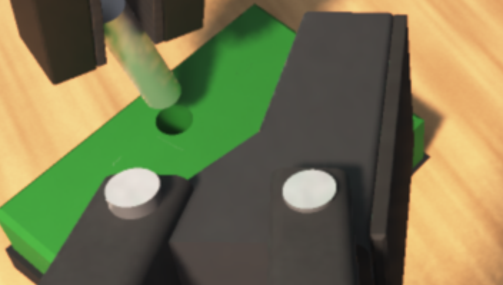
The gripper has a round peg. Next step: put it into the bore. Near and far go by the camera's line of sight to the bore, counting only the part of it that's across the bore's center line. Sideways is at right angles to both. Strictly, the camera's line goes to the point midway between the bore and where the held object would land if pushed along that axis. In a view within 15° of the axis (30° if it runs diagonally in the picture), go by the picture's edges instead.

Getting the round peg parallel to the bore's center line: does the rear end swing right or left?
Right
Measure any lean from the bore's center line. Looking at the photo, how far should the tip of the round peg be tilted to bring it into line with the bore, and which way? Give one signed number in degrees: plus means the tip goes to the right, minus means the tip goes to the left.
-11°
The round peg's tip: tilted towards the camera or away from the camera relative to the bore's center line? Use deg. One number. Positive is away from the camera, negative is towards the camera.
0
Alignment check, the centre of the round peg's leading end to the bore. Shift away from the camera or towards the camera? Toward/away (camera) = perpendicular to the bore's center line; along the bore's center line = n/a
Away
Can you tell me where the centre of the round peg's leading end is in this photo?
(162, 93)
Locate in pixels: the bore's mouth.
(174, 119)
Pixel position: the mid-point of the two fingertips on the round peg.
(113, 30)
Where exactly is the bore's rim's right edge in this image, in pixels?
(192, 114)
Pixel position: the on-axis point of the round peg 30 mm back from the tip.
(111, 16)
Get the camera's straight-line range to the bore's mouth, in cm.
27.4 cm
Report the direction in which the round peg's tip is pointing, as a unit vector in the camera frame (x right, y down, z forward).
[0.10, 0.51, 0.86]
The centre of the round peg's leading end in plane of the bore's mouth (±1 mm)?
No
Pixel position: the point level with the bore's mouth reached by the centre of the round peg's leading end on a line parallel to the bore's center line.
(171, 123)
